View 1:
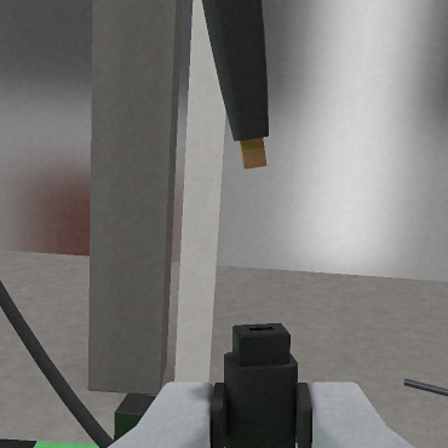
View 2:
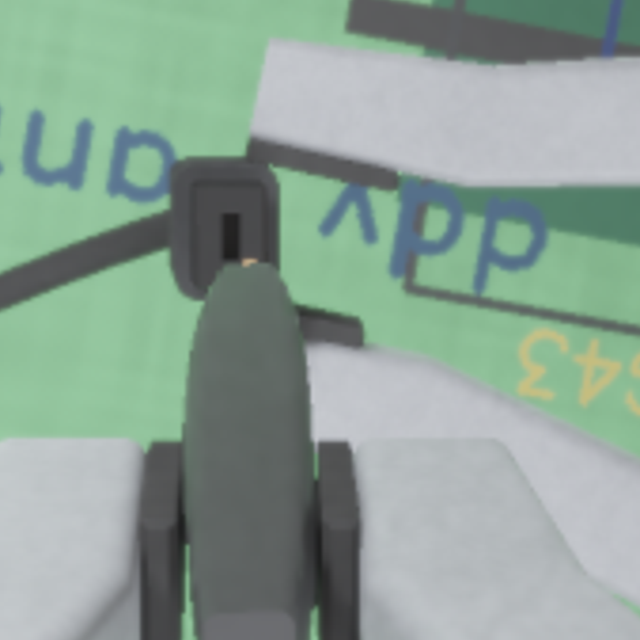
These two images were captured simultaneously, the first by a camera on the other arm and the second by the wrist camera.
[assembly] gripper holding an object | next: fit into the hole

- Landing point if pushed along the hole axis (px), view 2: (229, 253)
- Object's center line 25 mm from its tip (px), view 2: (249, 368)
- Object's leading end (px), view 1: (255, 167)
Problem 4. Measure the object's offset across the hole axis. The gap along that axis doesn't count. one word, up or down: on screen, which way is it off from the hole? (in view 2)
down
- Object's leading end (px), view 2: (249, 283)
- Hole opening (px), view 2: (230, 237)
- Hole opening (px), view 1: (261, 328)
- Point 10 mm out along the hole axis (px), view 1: (262, 275)
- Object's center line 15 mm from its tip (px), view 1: (242, 75)
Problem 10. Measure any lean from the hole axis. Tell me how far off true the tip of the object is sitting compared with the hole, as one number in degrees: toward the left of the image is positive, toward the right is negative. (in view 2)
-3.6°
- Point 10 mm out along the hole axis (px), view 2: (237, 245)
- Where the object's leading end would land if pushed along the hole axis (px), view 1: (252, 329)
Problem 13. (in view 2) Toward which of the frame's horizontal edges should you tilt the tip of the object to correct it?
Toward the bottom edge
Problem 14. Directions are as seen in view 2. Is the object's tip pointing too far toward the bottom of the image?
No
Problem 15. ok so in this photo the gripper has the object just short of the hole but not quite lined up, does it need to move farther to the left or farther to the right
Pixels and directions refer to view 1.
farther to the right
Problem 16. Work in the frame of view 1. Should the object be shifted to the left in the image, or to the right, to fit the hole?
It should be shifted to the right.
